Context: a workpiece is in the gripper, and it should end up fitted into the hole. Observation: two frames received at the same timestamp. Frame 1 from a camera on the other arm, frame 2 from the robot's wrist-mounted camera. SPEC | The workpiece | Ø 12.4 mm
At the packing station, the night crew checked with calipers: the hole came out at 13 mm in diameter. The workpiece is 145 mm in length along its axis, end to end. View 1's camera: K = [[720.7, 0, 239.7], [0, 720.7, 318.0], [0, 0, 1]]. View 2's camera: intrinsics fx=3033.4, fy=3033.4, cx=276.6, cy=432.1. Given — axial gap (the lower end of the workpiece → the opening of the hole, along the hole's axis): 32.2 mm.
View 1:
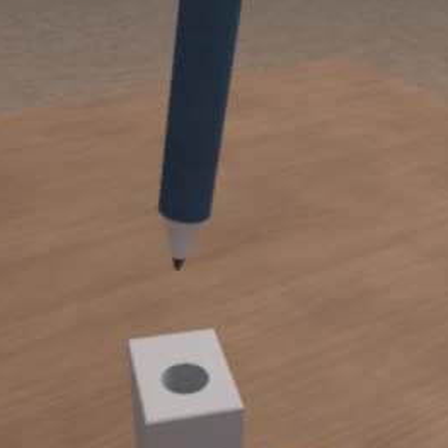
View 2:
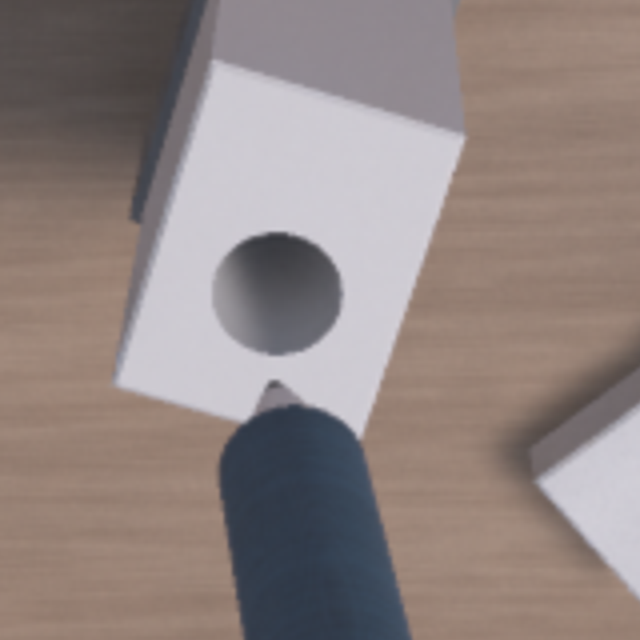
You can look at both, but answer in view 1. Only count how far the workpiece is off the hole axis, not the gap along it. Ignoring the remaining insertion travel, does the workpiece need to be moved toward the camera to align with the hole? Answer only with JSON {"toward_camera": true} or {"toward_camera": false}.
{"toward_camera": true}
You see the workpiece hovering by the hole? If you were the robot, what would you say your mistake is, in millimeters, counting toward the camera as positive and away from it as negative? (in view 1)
-3.6 mm
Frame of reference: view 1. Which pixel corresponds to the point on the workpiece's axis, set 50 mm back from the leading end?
x=202, y=65
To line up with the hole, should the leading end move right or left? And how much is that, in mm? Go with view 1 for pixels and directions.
right, 1.3 mm
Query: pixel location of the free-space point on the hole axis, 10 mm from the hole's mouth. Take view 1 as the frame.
x=184, y=349
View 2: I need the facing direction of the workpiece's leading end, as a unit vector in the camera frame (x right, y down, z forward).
[-0.09, -0.46, 0.89]
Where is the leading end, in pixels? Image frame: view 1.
x=177, y=269
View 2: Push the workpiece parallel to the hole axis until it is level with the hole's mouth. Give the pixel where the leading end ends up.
x=281, y=257
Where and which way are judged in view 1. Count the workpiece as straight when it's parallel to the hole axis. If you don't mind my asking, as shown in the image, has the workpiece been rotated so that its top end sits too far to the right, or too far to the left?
Its top end sits 7° too far to the right.
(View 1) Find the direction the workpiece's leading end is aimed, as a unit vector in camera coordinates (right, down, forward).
[-0.16, 0.81, 0.57]
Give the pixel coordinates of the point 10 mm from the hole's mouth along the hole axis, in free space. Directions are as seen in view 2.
x=274, y=332
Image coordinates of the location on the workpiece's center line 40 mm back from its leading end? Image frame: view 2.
x=322, y=617
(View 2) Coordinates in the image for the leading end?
x=274, y=385
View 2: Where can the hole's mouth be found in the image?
x=277, y=294
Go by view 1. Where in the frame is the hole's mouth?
x=185, y=378
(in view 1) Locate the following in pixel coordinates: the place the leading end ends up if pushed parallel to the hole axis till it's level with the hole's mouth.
x=180, y=369
